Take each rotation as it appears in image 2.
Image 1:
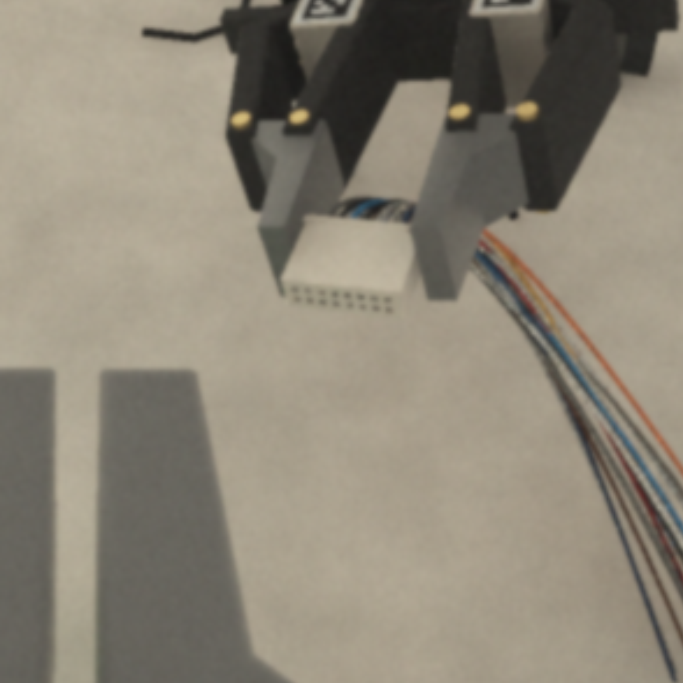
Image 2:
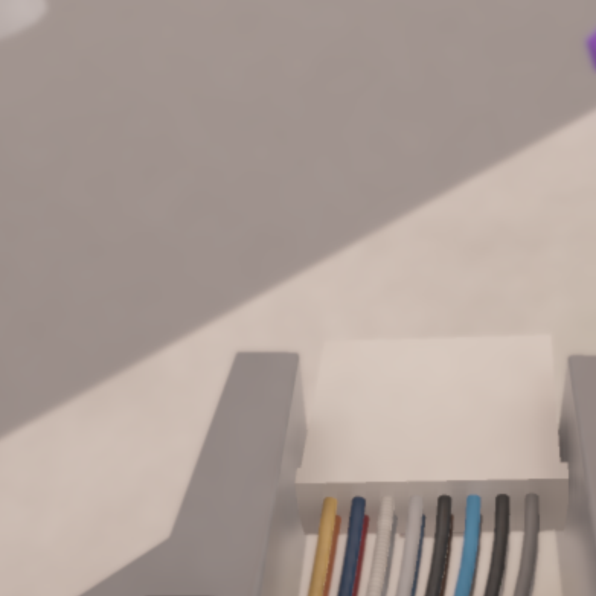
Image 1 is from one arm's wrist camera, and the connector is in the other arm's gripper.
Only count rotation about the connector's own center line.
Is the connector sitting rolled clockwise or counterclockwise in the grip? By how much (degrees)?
Counterclockwise, 5 degrees
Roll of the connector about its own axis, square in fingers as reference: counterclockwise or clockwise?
Counterclockwise
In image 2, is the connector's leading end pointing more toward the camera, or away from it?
Away
